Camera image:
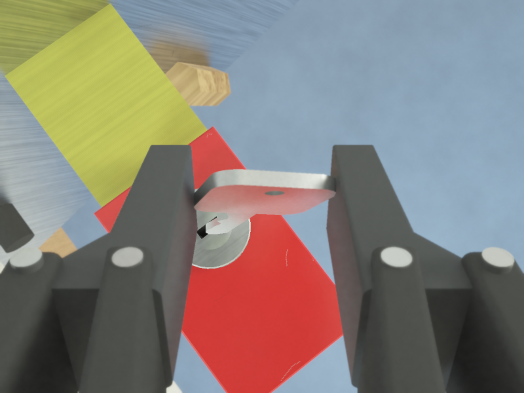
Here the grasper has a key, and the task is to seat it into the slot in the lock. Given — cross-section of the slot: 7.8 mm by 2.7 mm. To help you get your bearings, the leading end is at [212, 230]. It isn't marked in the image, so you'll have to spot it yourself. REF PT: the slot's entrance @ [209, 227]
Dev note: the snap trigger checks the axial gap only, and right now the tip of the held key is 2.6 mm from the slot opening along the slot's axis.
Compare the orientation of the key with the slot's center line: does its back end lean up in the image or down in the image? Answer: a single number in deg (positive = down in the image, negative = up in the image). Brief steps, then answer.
Leading end at [212, 230]
50 mm back along its center line: [268, 190]
If it were straight, that would be at [200, 214]
The difference has a component of 25.9 px up in the image
At about 4.89 px/mm, that's 25.9 / 4.89 = 5.3 mm
Its back end leans asin(5.3 / 50) = 6° that way, so its leading end points down in the image
Answer: -6

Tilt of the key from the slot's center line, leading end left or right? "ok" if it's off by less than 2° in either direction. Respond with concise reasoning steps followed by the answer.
Leading end at [212, 230]
50 mm back along its center line: [268, 190]
If it were straight, that would be at [200, 214]
The difference has a component of 67.6 px right
At about 4.93 px/mm, that's 67.6 / 4.93 = 13.7 mm
Its back end leans asin(13.7 / 50) = 16° that way, so its leading end points left
Answer: left

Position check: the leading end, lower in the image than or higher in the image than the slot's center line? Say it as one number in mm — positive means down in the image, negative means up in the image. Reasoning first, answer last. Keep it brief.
Leading end at [212, 230], slot at [209, 227]
Gap along the axis ≈ 2.6 mm
Pushed straight in, it lands at [212, 231]
Its miss has a component of 4.0 px down in the image
Scale that way ≈ 3.44 px/mm
Offset = 4.0 / 3.44 = 1.2 mm
Answer: 1.2

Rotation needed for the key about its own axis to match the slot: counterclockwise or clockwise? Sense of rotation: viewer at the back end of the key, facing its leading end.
counterclockwise
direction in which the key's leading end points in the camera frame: [-0.31, 0.22, 0.92]
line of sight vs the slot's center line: 5°
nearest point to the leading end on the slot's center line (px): [209, 226]
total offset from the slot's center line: 1.5 mm
